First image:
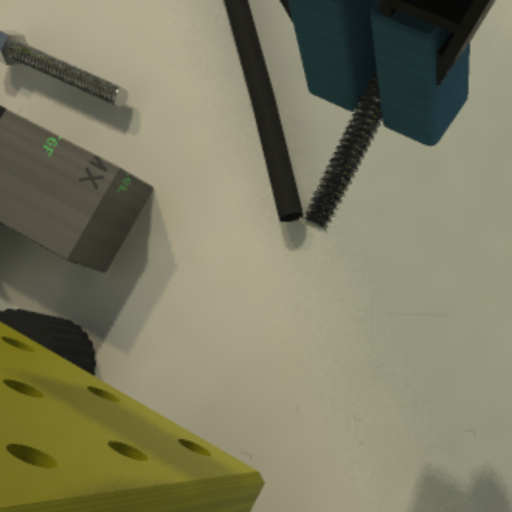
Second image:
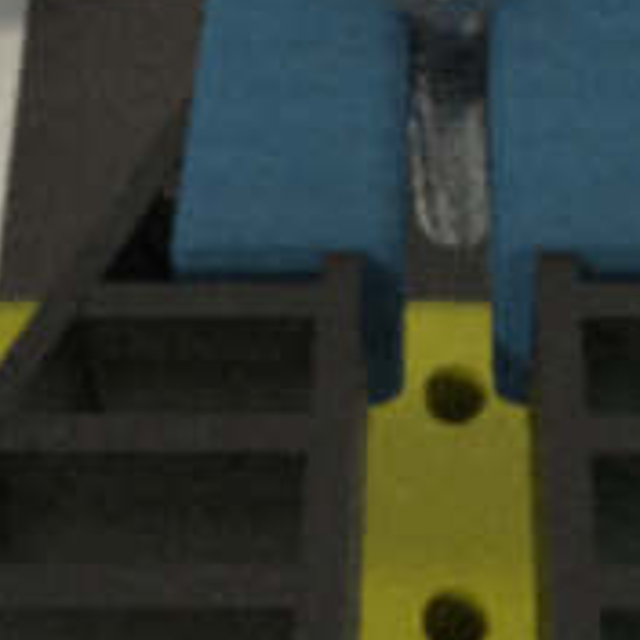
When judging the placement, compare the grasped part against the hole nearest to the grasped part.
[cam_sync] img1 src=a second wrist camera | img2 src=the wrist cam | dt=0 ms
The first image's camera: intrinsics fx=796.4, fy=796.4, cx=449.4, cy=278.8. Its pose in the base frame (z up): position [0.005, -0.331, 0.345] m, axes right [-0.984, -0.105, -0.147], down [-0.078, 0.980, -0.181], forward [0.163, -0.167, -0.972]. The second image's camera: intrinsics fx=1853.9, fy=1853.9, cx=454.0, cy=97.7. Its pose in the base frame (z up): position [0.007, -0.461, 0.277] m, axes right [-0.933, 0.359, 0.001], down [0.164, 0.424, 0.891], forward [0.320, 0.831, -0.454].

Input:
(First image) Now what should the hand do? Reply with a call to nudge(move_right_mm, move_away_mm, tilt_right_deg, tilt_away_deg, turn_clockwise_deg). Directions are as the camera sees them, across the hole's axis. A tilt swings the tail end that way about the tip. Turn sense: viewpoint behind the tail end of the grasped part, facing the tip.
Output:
nudge(0.0, 0.0, 2, 1, 0)
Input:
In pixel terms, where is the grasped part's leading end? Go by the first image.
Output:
[312, 227]
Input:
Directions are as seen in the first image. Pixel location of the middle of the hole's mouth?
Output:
[194, 447]
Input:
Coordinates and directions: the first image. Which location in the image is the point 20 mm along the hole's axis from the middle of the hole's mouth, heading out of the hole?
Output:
[258, 329]
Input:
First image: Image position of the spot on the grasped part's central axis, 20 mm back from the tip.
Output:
[369, 113]
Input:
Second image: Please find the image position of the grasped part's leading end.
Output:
[457, 213]
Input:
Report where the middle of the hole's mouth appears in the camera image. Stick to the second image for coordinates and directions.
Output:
[455, 394]
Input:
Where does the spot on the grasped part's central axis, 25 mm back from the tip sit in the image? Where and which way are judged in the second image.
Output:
[449, 34]
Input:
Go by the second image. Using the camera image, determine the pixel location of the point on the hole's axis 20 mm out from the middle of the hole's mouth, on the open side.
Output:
[456, 309]
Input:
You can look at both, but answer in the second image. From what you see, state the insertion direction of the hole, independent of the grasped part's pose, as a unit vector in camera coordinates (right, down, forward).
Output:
[0.00, 0.45, 0.89]
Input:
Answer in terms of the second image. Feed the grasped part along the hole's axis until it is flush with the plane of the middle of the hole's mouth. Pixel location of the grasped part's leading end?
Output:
[455, 393]
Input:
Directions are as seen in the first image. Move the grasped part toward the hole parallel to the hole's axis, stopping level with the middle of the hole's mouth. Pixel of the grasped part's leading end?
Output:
[194, 447]
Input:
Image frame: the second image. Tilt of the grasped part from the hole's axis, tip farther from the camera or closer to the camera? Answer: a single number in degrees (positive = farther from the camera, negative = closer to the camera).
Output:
1.2
